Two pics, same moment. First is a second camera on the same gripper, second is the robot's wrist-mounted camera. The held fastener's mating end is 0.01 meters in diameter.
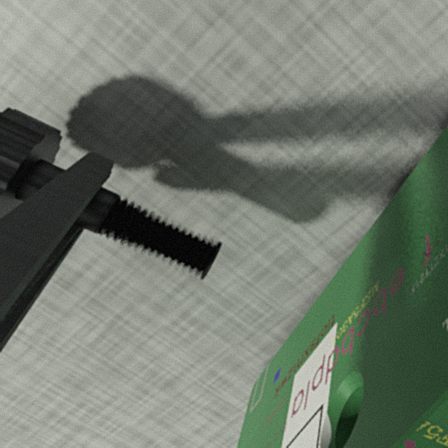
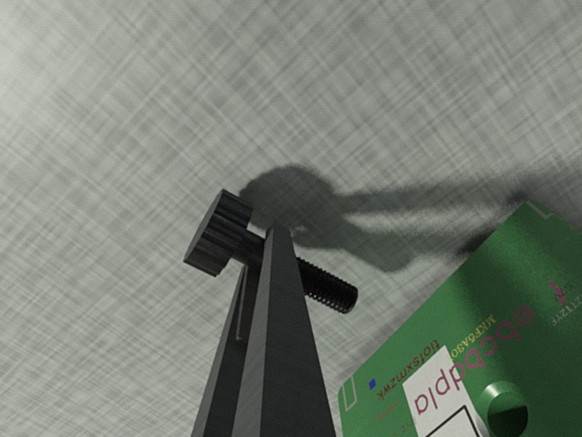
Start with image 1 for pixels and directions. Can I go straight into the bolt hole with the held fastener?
No. Move the held fastener 17.0 mm down in the image and 35.9 mm towards the camera. Then slide it straight in.
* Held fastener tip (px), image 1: (212, 261)
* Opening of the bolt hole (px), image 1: (341, 414)
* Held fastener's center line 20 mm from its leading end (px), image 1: (130, 224)
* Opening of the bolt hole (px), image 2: (501, 412)
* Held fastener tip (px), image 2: (349, 300)
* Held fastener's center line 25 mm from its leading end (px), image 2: (283, 266)
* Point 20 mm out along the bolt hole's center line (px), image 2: (440, 382)
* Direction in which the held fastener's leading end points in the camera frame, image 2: [0.85, 0.47, 0.26]
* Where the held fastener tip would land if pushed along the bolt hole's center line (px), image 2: (421, 338)
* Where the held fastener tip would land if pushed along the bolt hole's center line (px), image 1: (326, 313)
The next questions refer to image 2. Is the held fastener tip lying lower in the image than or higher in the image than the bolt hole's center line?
Higher
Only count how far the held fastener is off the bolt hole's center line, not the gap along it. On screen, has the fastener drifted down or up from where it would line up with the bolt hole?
Up
